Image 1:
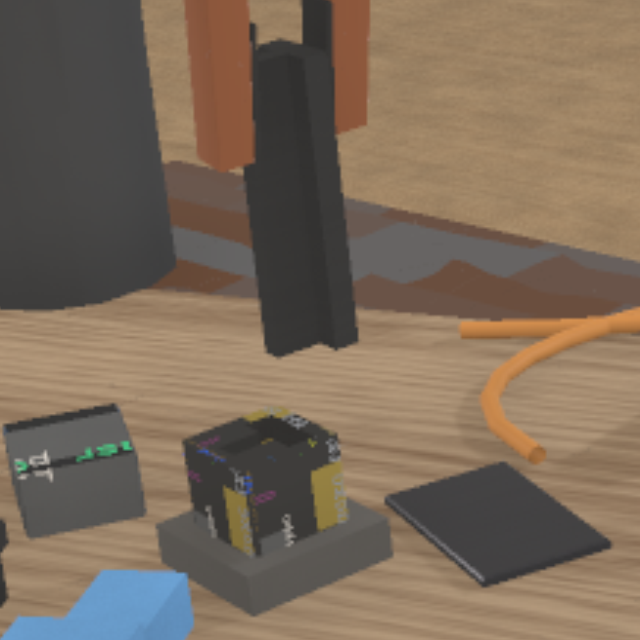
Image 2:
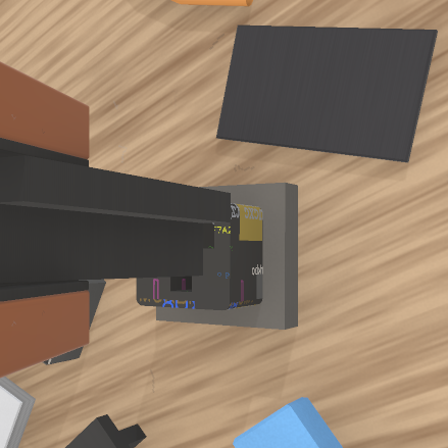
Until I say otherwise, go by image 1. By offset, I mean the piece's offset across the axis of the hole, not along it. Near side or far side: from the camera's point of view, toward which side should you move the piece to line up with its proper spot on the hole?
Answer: Far side
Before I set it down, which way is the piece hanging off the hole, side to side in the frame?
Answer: Right
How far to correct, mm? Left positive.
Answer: 14 mm
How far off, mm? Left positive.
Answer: -14 mm
